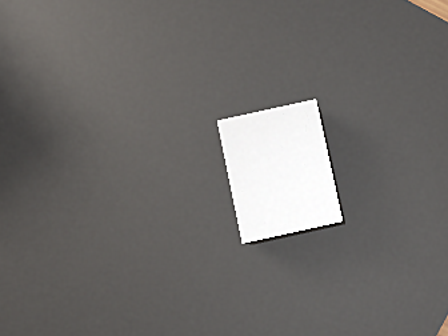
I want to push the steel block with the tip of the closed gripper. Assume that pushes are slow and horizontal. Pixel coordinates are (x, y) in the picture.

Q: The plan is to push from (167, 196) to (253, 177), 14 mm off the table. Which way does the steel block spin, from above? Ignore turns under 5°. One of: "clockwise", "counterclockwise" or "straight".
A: straight
